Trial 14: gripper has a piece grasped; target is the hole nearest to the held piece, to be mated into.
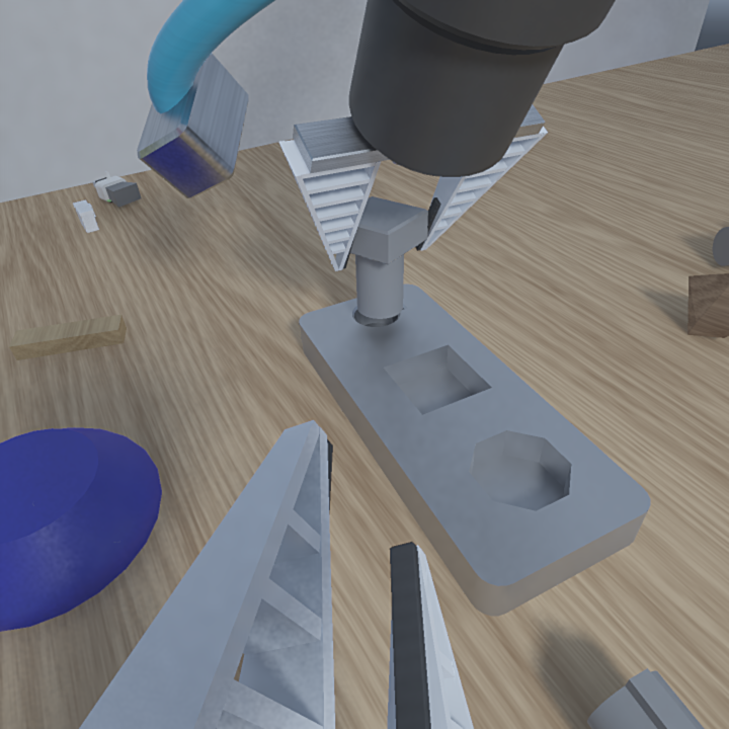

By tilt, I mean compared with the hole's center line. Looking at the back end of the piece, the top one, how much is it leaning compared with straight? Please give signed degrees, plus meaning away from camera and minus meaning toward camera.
+3°

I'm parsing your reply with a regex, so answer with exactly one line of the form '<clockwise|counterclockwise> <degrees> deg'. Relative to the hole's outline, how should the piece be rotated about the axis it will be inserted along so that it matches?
clockwise 27 deg

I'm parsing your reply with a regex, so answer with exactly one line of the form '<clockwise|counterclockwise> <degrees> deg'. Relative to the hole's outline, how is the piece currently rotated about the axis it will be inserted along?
counterclockwise 27 deg

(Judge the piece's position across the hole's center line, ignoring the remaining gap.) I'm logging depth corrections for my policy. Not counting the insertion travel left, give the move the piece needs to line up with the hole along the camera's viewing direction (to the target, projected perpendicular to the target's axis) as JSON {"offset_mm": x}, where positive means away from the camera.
{"offset_mm": 5.7}

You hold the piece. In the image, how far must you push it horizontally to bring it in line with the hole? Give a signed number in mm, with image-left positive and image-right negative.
+1.9 mm

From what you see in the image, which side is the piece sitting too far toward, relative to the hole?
The right
